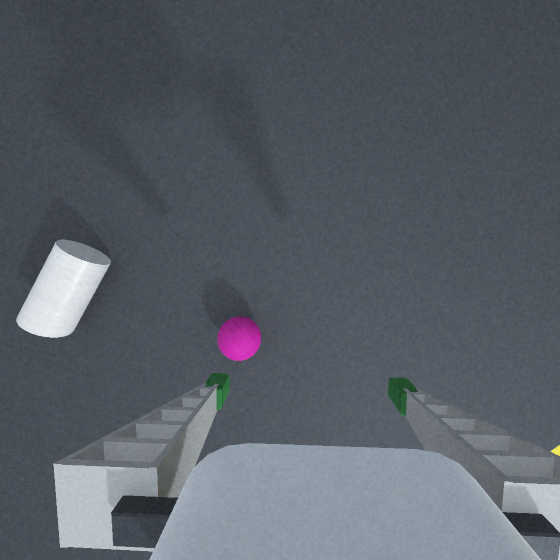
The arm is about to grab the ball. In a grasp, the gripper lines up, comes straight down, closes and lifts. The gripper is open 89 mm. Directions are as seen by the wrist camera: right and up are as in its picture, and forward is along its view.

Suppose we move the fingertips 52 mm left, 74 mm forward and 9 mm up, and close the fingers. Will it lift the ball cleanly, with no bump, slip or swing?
Yes.
